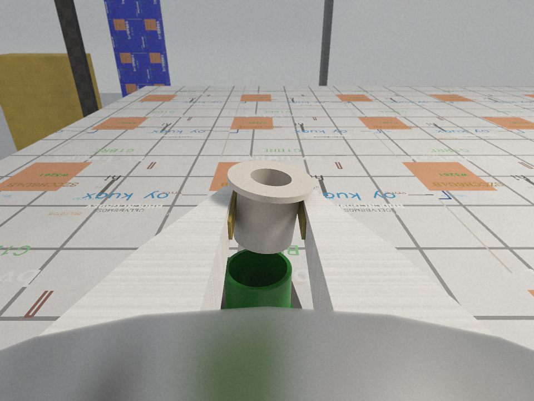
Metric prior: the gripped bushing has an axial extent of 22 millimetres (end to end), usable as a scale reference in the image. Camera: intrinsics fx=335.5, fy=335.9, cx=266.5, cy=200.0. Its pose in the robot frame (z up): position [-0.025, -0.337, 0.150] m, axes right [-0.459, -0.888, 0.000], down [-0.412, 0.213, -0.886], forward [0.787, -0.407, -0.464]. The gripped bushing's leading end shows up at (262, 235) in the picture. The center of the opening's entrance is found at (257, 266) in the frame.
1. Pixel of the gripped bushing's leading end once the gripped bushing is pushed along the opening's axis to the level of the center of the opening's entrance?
(263, 259)
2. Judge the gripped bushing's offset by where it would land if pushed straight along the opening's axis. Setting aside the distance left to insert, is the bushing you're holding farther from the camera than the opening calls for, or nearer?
Farther
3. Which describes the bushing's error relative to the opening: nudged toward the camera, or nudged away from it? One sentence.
It's nudged away from the camera.
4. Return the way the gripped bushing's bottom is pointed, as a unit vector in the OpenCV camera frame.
[-0.12, 0.88, 0.46]
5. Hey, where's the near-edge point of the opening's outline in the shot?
(257, 287)
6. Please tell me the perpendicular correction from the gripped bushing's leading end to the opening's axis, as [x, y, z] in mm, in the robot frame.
[-2.8, 3.4, 0.0]
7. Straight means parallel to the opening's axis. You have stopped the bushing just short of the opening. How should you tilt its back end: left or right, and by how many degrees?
Left, 7°
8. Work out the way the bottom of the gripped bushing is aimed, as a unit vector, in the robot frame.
[0.06, 0.11, -0.99]
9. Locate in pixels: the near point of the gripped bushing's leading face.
(263, 253)
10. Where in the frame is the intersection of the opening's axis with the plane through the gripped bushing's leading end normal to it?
(257, 242)
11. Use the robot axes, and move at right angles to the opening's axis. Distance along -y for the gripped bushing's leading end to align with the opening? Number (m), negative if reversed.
-0.0034
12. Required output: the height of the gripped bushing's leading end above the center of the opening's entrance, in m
0.0102 m
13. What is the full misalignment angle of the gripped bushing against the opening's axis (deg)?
7 degrees
